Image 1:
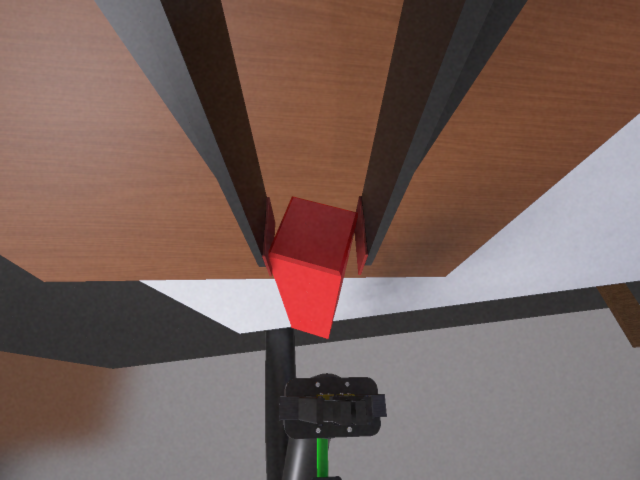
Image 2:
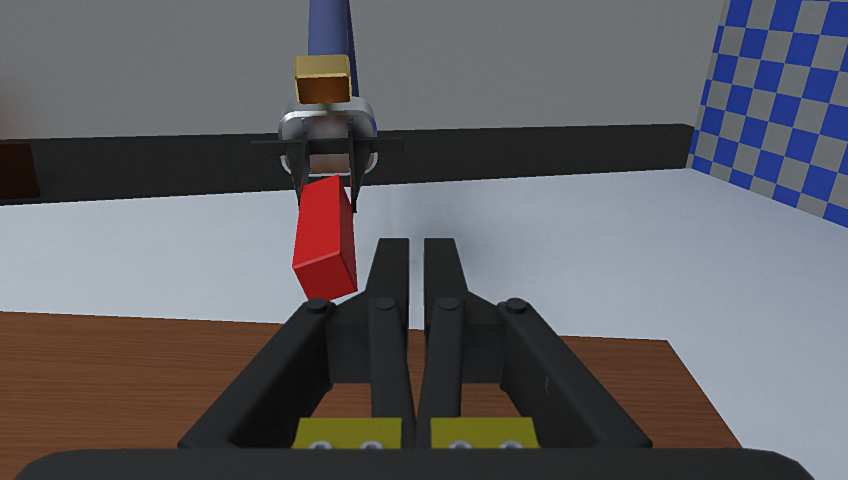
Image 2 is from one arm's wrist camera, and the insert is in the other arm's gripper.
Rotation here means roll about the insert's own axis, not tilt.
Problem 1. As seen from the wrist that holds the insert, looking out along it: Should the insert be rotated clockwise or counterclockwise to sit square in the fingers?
counterclockwise
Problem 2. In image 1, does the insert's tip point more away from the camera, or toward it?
away
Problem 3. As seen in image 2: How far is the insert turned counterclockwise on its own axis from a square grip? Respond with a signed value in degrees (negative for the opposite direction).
+18
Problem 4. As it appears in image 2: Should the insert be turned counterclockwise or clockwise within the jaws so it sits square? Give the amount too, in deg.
clockwise, 18°
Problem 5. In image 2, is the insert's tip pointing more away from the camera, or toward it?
toward
